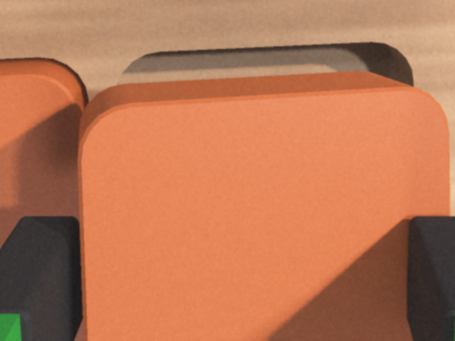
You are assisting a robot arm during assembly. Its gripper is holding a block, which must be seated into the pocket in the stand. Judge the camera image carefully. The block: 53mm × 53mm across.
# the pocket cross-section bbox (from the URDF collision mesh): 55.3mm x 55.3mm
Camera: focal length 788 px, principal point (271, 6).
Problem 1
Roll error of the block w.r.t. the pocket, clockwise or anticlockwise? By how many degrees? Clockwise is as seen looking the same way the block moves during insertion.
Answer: Clockwise, 0.7°
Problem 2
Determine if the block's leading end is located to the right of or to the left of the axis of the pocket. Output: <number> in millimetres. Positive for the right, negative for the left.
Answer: -6.0
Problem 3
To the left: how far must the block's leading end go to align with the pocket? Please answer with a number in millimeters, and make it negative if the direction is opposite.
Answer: -6.0
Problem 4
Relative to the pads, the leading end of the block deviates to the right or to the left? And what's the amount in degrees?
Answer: Left, 13.1°
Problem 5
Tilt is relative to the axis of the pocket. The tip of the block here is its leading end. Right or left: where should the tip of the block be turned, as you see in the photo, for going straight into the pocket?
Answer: right
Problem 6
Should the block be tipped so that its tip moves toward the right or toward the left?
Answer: Its tip should move toward the right.
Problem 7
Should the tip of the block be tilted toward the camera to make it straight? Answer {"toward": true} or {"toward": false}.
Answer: {"toward": true}
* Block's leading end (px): (248, 236)
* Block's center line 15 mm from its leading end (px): (268, 269)
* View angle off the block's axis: 21.6°
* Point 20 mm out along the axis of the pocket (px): (287, 238)
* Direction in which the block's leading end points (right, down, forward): [-0.23, -0.04, 0.97]
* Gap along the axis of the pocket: 17.1 mm
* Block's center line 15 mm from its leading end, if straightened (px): (260, 281)
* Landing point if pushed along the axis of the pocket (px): (237, 196)
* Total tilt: 8.1°
